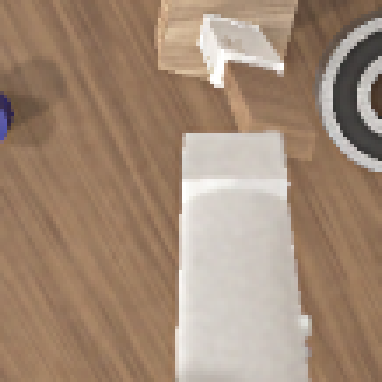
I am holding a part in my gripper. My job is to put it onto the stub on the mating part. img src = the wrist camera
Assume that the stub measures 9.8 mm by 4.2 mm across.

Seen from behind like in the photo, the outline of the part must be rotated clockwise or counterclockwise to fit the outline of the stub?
clockwise
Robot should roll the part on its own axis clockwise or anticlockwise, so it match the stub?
clockwise
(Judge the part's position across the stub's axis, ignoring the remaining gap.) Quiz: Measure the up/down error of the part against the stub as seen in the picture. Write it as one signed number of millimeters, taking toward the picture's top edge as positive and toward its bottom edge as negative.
-1.8 mm
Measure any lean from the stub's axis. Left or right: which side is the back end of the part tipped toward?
Left
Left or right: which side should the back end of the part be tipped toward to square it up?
Right
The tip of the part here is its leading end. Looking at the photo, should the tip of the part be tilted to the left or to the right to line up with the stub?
To the left.
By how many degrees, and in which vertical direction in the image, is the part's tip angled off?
13° up
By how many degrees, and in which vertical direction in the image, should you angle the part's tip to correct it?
13° down
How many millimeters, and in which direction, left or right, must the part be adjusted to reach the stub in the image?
7.3 mm, right
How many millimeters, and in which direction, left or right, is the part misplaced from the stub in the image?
7.3 mm, left
